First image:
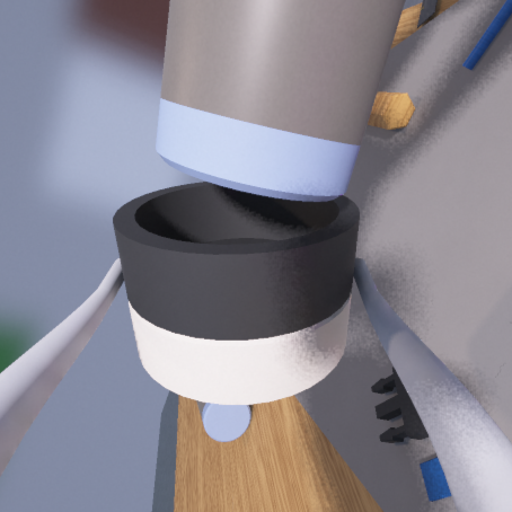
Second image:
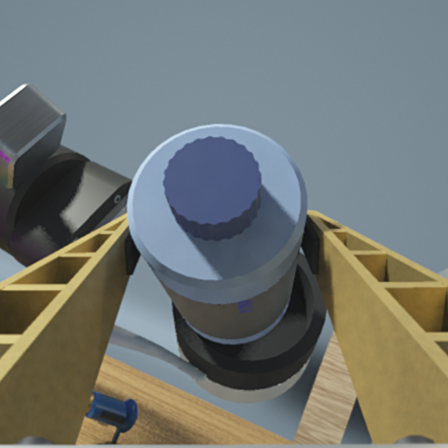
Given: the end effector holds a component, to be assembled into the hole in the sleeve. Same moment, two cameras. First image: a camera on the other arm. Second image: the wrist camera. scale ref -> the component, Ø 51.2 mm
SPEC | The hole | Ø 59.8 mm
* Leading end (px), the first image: (252, 174)
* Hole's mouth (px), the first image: (238, 206)
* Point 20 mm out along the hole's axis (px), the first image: (235, 136)
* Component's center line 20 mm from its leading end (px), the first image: (268, 94)
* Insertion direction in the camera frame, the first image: [0.01, 0.90, 0.44]
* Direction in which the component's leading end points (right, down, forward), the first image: [-0.22, 0.89, 0.39]
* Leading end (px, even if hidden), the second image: (232, 286)
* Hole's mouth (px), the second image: (249, 297)
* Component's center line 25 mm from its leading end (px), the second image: (229, 269)
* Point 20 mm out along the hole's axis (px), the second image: (251, 275)
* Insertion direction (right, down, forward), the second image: [-0.01, 0.58, 0.81]
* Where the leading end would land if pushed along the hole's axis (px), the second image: (231, 297)
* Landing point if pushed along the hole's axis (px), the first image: (253, 212)
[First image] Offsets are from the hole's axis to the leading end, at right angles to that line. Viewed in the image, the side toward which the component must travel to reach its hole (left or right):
Left
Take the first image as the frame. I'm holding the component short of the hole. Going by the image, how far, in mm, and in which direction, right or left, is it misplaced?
4 mm, right
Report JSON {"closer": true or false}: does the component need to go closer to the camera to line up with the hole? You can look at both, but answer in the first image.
{"closer": false}
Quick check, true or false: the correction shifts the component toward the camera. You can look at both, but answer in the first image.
False
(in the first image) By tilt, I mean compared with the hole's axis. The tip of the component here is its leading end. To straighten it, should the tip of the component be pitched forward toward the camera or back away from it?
The tip should be pitched back away from the camera.
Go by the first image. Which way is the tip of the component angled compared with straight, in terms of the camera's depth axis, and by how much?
Toward the camera, 2°
